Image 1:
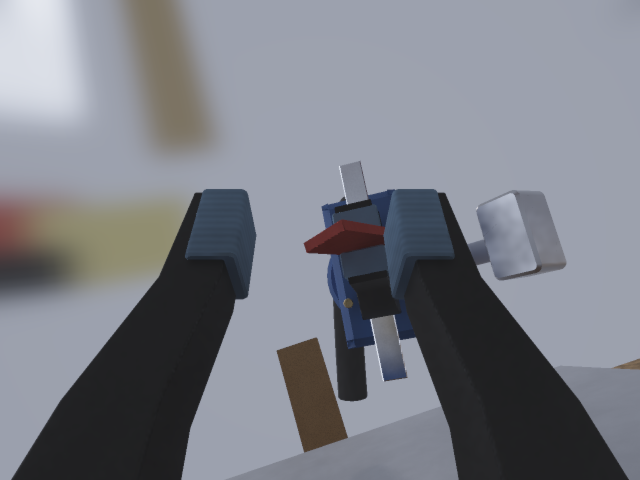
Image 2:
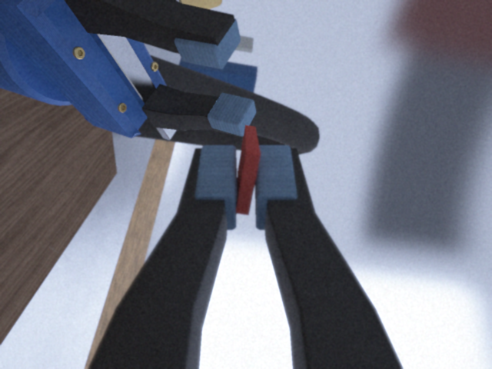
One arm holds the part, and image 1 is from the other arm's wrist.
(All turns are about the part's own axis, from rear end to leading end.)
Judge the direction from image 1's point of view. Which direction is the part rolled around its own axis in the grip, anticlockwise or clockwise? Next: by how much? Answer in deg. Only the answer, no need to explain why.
10 degrees anticlockwise
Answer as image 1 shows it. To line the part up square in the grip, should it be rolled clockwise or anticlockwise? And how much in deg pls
10 degrees clockwise
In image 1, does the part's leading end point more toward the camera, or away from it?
toward
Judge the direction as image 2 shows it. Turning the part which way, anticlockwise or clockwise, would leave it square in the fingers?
anticlockwise
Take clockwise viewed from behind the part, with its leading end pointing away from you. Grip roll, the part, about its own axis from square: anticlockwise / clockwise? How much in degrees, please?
10 degrees clockwise
